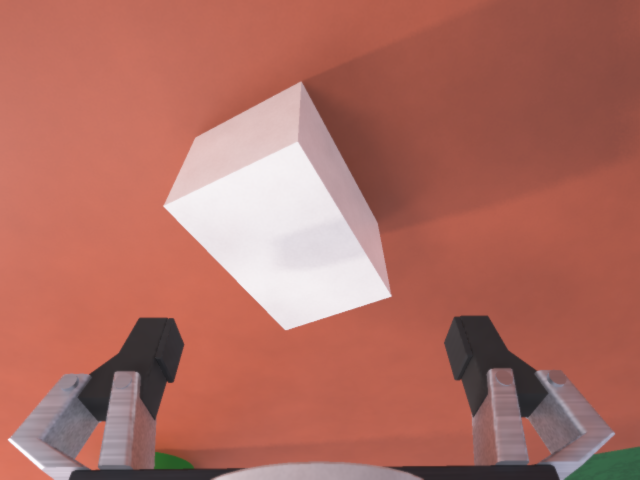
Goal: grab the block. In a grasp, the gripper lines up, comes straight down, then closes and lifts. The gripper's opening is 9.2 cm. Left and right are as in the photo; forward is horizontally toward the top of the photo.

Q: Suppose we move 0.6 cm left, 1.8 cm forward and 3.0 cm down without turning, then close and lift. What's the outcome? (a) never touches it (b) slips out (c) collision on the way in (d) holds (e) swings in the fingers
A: d

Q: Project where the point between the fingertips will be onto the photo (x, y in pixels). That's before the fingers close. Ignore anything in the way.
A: (296, 232)
